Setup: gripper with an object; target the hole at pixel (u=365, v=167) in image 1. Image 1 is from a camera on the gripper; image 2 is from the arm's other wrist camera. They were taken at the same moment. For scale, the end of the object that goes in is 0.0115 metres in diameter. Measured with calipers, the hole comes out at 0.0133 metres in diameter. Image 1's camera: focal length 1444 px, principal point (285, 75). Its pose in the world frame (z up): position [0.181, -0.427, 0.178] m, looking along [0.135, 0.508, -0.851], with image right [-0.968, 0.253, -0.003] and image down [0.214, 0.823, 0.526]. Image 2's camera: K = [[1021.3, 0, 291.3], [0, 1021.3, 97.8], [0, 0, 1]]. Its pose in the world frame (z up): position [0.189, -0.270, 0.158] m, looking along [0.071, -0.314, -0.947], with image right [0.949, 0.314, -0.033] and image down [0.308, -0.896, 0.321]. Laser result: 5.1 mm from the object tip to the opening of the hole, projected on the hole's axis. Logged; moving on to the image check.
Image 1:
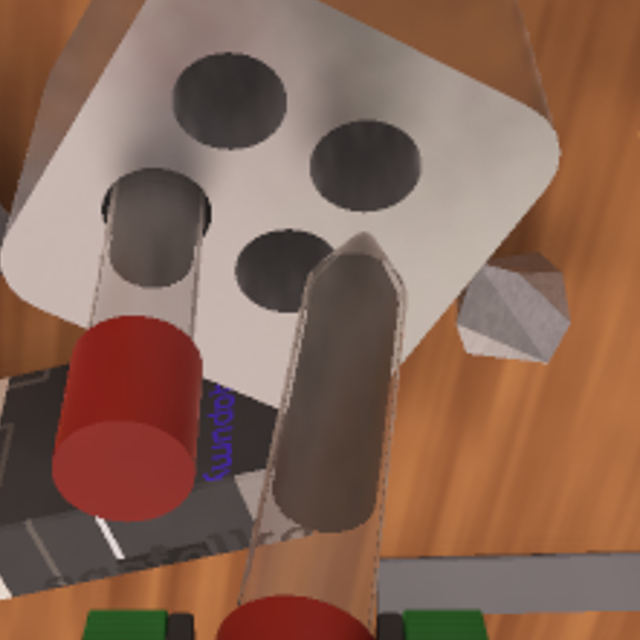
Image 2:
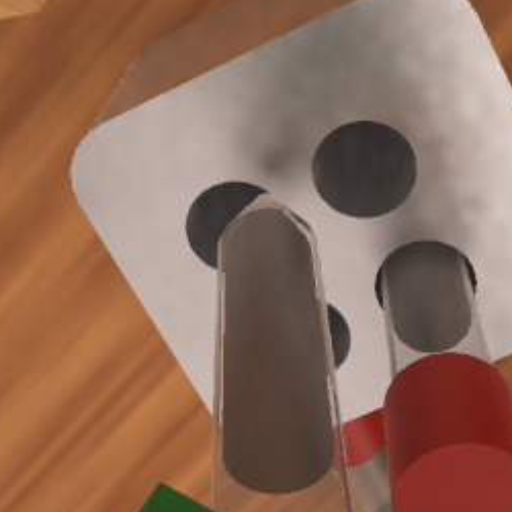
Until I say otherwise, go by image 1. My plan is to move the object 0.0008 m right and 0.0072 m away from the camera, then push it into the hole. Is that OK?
No. That move goes the wrong way. Swing the object's tail end 8 degrees right and 4 degrees away from the camera, pivoting on its tip. Move the object 0.0008 m right and 0.0072 m toward the camera. Then slide it straight in.
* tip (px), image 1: (364, 242)
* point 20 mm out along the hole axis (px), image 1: (373, 276)
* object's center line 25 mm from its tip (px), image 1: (341, 381)
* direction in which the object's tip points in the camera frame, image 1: [0.14, -0.47, 0.87]
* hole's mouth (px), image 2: (236, 228)
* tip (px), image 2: (265, 203)
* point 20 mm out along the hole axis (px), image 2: (221, 308)
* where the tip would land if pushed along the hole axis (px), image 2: (267, 186)
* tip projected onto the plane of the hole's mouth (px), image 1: (362, 215)
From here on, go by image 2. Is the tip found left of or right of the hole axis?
right
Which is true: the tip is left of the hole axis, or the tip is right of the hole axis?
right
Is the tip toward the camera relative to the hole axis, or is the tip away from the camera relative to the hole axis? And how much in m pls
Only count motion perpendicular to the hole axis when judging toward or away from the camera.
toward, 0.0065 m
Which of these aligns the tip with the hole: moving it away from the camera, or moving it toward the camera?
away
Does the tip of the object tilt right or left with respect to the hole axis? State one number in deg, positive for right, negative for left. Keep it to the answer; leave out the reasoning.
-6
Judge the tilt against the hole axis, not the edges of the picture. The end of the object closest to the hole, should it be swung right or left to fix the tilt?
It should be swung right.
